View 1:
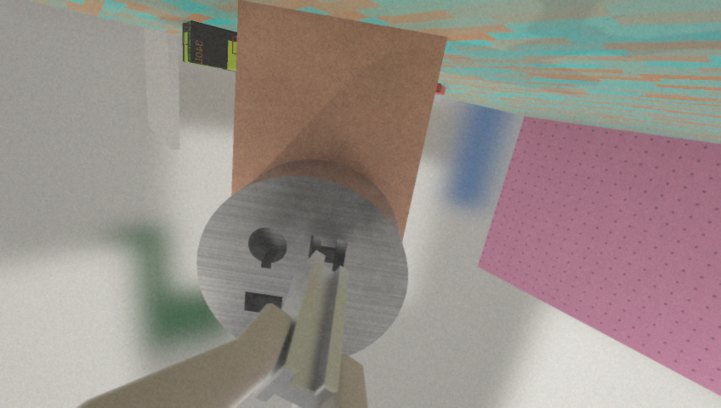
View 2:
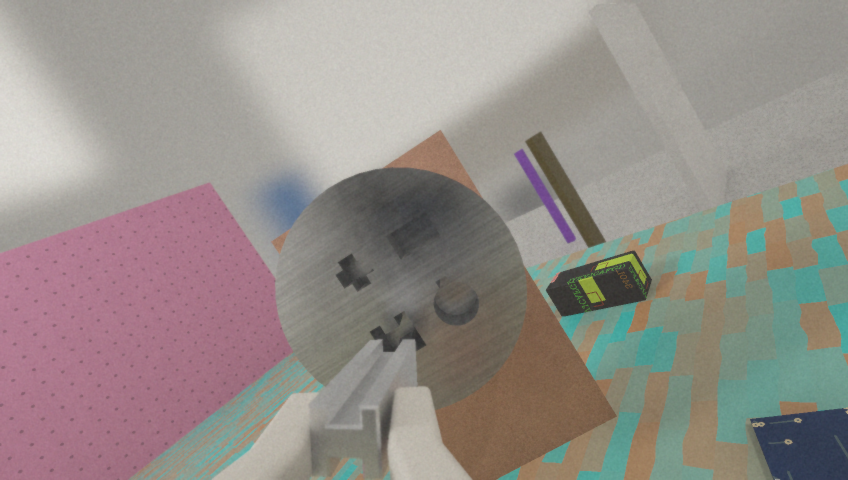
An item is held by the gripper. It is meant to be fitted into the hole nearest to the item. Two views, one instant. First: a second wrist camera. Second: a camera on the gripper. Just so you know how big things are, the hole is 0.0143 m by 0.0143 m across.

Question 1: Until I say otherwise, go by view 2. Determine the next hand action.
Swing the item's tail end 6° right and 4° away from the camera, pivoting on its tip. Roll it 29° counterclockwise, as seen from its tail end. Shift the item 1 mm left and 1 mm toward the camera. Then guide it straight in.
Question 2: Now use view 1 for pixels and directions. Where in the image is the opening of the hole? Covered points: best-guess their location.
[327, 254]
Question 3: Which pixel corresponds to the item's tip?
[321, 272]
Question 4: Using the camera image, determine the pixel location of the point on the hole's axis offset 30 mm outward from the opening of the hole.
[315, 300]
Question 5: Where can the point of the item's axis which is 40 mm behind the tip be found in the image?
[297, 381]
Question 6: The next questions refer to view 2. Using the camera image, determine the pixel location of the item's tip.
[394, 361]
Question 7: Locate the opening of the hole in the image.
[397, 338]
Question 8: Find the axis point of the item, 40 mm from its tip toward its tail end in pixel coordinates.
[350, 433]
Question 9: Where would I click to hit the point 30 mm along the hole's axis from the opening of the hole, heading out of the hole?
[383, 383]
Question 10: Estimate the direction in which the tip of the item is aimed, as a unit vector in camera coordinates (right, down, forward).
[0.13, -0.02, 0.99]
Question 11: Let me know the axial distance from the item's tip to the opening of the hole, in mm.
16 mm
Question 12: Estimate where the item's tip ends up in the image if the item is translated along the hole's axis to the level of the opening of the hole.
[400, 341]
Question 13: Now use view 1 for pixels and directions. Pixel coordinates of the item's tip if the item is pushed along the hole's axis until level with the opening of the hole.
[326, 251]
